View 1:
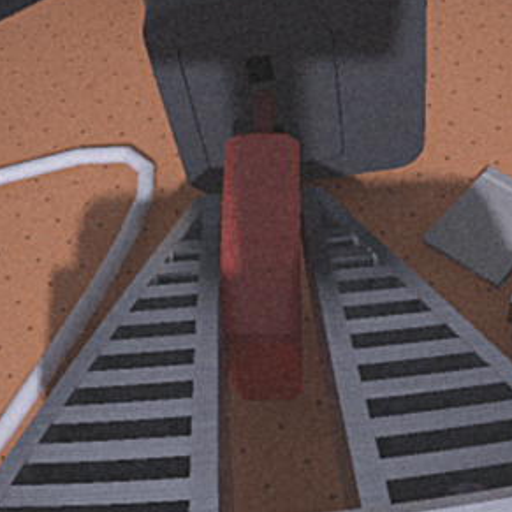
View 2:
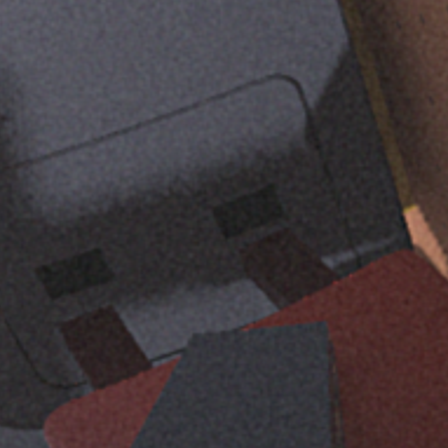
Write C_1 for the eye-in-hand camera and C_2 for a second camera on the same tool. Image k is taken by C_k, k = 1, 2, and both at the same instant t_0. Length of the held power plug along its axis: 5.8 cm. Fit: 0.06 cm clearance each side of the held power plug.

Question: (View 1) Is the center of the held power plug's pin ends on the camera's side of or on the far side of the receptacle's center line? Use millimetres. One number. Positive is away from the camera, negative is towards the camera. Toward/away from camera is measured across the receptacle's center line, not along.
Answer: 0

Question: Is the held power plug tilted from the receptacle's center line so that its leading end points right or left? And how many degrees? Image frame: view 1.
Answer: 5° right

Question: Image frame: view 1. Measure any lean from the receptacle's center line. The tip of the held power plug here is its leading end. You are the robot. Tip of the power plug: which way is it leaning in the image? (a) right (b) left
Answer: a

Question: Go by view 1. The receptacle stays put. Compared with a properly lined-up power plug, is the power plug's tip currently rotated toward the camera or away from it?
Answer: The tip is rotated 12° toward the camera.

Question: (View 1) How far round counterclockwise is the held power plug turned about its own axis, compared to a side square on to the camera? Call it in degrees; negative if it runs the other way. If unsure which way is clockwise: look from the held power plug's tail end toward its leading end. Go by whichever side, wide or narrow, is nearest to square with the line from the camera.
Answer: 3

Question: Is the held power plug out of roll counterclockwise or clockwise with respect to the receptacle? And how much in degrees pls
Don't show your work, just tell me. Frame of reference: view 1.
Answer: 5° clockwise

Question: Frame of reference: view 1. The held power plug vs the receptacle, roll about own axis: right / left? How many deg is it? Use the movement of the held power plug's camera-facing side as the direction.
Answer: 5° right
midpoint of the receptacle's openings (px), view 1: (266, 105)
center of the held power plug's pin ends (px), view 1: (266, 127)
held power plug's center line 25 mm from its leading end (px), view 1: (265, 223)
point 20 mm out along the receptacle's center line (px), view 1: (272, 166)
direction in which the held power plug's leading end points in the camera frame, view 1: [-0.03, -0.89, 0.46]
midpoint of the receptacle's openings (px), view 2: (164, 246)
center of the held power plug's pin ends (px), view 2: (177, 286)
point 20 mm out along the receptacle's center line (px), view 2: (205, 349)
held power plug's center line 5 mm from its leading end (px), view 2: (197, 311)
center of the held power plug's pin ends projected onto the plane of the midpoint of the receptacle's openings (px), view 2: (163, 249)
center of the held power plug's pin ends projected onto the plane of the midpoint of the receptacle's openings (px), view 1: (264, 105)

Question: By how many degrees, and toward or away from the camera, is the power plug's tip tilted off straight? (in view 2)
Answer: 5 degrees, toward the camera.

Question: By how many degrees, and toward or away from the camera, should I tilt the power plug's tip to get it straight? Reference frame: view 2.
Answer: 5 degrees, away from the camera.

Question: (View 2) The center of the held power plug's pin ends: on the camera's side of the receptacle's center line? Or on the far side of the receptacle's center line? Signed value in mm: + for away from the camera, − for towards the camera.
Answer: 0

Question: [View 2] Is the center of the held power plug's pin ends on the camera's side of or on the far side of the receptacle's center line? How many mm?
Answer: 0 mm
